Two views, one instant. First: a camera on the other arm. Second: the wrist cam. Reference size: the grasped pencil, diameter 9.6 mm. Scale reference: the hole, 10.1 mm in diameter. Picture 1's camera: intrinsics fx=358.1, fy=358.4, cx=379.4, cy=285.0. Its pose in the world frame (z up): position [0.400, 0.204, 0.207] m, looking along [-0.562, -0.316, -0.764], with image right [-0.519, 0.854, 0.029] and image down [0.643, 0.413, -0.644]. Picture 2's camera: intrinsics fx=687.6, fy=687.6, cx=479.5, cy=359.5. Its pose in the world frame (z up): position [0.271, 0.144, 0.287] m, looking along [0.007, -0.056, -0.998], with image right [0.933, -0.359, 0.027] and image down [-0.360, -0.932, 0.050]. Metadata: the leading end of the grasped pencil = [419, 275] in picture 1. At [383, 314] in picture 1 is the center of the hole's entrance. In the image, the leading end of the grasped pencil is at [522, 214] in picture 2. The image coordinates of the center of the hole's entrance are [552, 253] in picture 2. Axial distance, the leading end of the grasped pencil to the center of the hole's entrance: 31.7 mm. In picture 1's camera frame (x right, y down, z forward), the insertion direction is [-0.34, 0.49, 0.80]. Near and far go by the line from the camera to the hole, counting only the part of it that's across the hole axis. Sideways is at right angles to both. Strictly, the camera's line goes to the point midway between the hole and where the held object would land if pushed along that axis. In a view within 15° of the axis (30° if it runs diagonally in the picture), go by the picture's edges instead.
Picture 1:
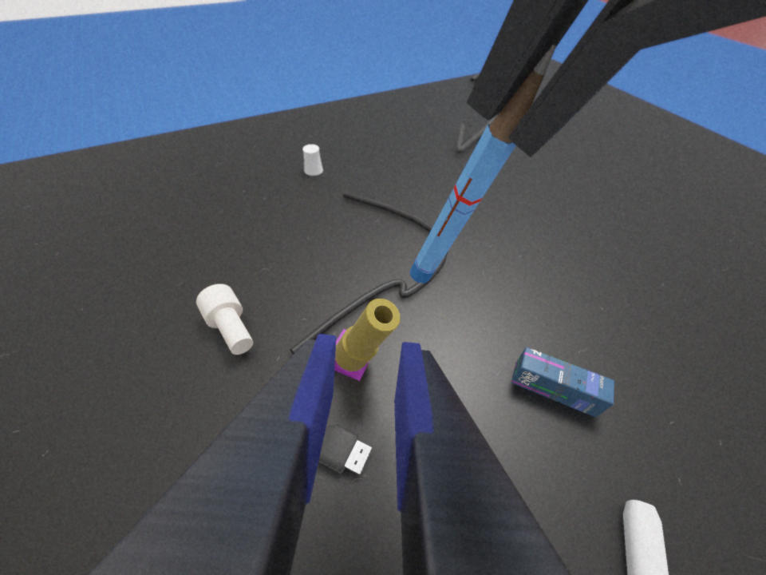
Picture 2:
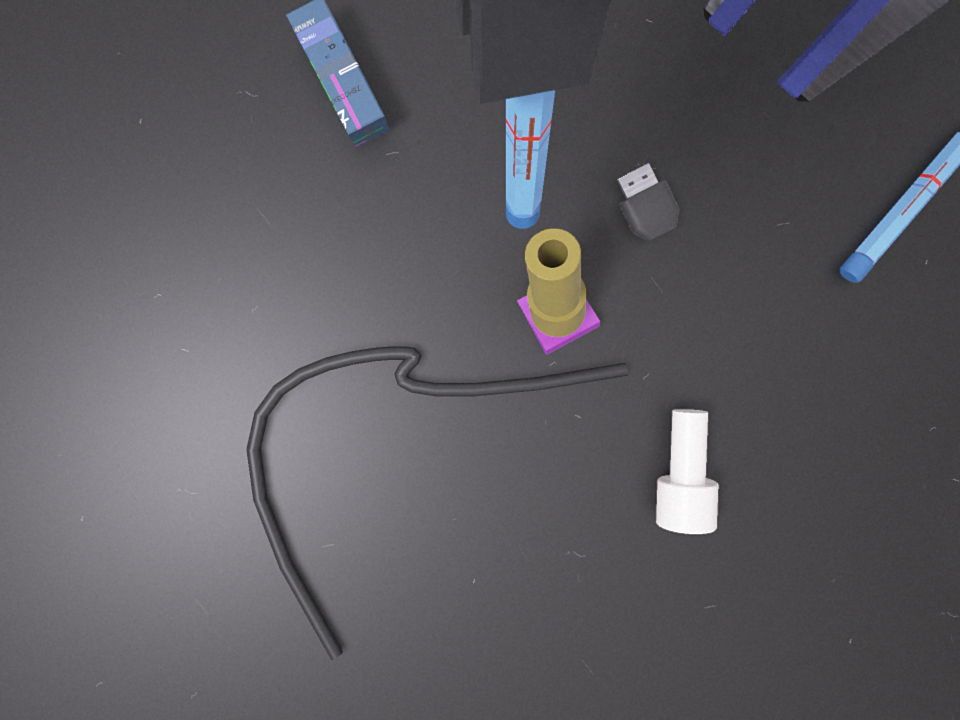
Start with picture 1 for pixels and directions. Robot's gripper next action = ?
Tilt the grasped pencil's rear end 5.7° right and 4.4° away from the camera, pivoting on its leading end. Shift the grasped pencil 1.3 mm left and 7.4 mm towards the camera. Then push it straight in.
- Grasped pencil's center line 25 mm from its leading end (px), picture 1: [439, 240]
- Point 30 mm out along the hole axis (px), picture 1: [407, 284]
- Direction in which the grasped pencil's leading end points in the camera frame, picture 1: [-0.22, 0.51, 0.83]
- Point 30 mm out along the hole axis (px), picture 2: [548, 211]
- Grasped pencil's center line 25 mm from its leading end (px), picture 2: [525, 174]
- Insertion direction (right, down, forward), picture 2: [0.14, 0.25, 0.96]
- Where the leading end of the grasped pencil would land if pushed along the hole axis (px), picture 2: [530, 257]
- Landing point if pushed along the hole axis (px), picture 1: [393, 306]
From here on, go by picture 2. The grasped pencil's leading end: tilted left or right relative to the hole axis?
Left
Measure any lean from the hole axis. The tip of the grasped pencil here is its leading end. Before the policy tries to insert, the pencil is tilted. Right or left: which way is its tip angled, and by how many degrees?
Left, 5.5 degrees
